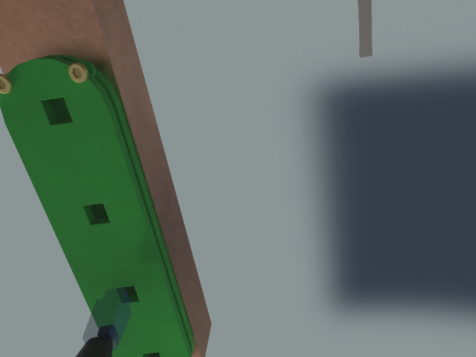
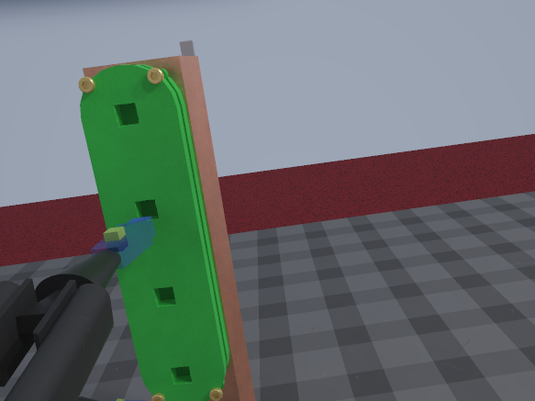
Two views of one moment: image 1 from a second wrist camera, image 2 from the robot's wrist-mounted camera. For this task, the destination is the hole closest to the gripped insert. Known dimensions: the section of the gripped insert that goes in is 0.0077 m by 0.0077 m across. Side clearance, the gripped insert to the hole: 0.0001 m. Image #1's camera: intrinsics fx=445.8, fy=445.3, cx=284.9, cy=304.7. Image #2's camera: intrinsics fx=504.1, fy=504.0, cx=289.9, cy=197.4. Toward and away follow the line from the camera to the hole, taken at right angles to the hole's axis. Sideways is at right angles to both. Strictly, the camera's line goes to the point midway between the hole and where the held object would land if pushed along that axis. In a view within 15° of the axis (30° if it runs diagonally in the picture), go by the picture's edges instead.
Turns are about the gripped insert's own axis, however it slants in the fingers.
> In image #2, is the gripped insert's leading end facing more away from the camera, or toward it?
Away
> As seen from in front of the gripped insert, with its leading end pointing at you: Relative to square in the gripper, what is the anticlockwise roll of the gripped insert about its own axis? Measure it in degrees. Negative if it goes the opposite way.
-10.5
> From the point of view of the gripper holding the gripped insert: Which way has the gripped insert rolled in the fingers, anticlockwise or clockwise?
Anticlockwise
